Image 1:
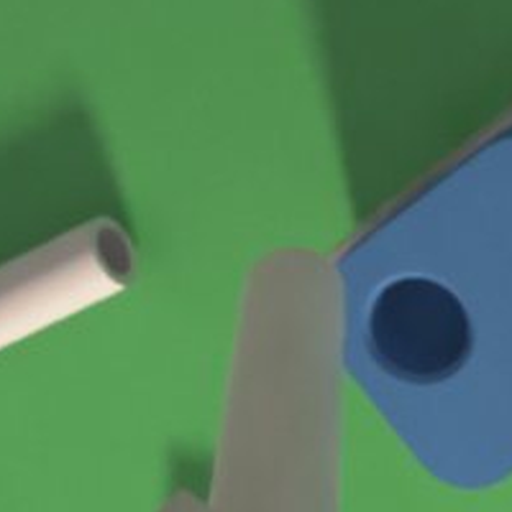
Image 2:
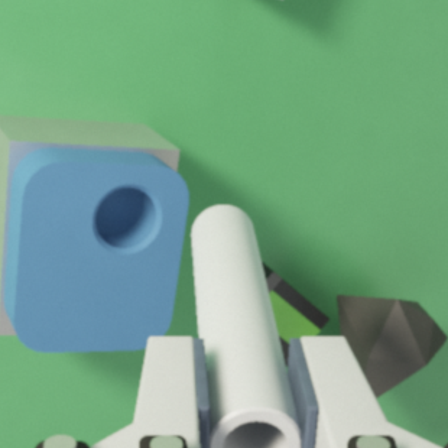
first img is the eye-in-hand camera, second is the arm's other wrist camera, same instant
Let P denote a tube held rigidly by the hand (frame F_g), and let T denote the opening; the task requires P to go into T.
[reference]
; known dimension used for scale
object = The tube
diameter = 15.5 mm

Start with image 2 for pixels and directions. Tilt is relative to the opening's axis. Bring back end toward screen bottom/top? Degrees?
Toward screen top, 2°
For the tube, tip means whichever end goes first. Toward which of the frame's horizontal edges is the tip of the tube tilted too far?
Toward the top edge
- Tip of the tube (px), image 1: (293,292)
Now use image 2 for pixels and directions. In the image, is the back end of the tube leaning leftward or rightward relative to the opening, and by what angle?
Leftward, 19°
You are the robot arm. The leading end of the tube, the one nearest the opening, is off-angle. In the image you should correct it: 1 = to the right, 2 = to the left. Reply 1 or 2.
2
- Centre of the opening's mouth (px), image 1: (417,328)
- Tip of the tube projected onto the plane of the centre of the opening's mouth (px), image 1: (333,253)
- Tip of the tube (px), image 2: (222,234)
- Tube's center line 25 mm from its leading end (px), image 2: (229,276)
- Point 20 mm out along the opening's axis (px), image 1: (386,372)
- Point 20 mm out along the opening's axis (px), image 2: (151,245)
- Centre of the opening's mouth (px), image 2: (127,219)
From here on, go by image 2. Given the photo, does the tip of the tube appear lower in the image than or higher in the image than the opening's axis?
Higher
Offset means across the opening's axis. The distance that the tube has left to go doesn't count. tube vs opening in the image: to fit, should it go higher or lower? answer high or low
low
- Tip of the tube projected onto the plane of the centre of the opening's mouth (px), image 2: (193,209)
